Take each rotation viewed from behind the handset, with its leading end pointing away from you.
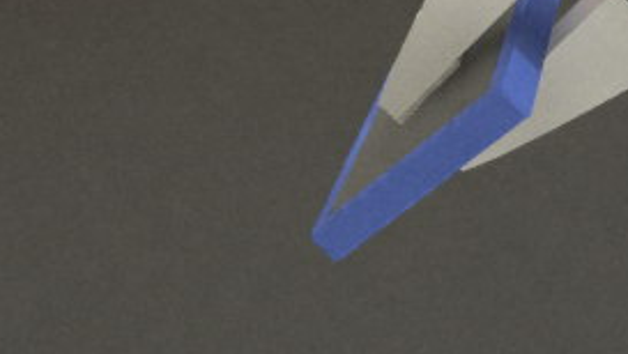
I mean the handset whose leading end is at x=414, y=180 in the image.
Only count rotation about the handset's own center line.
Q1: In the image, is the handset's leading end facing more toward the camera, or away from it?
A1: Toward

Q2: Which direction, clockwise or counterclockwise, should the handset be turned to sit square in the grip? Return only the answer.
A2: Clockwise

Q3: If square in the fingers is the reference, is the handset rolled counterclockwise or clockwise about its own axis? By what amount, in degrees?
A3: 6.4° counterclockwise
